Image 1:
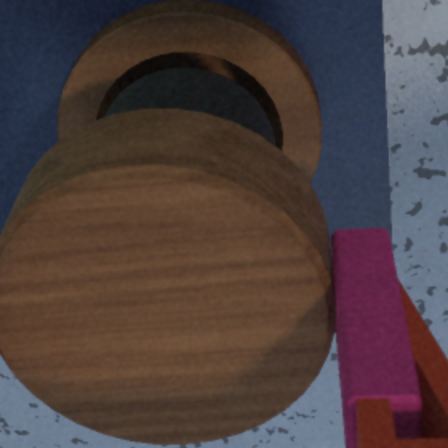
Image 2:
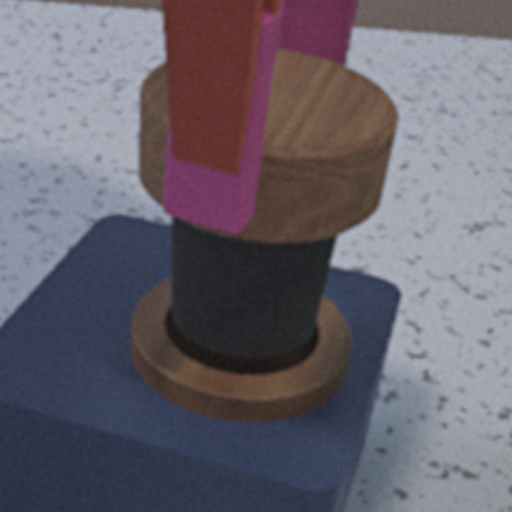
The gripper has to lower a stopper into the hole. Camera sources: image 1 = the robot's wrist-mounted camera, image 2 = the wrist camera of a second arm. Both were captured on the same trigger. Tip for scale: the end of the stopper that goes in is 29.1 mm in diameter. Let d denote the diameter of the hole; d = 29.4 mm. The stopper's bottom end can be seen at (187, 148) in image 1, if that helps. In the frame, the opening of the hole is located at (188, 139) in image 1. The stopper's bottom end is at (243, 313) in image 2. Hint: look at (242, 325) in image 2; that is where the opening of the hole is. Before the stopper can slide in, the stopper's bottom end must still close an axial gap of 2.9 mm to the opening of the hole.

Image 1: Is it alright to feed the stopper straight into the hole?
Yes. It's lined up and straight, so push it straight in.
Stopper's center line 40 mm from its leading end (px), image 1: (160, 311)
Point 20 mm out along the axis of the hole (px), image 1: (177, 207)
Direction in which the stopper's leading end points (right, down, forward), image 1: [0.04, -0.51, 0.86]
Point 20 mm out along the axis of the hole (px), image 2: (254, 233)
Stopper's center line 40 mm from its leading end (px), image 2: (269, 106)
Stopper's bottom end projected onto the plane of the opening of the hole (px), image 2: (242, 325)
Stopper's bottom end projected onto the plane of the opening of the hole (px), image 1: (189, 139)
